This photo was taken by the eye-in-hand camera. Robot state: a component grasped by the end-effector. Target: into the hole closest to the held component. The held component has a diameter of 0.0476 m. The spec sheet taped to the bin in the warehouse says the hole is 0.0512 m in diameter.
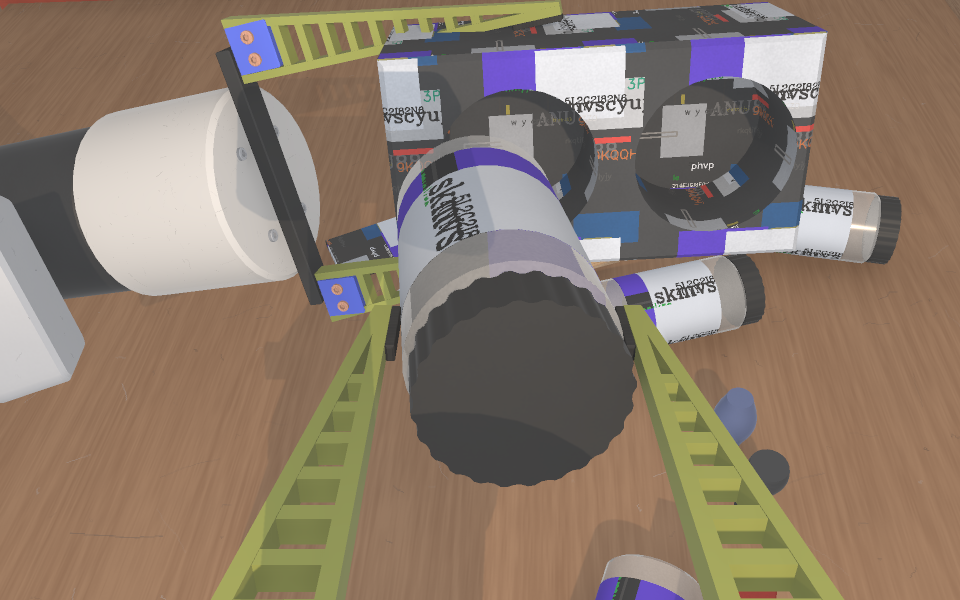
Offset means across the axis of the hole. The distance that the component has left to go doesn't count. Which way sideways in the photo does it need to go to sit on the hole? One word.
right

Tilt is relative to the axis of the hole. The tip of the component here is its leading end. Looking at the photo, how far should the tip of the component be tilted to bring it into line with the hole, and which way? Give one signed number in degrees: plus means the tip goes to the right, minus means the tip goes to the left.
6°

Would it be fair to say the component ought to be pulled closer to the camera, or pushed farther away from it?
pulled
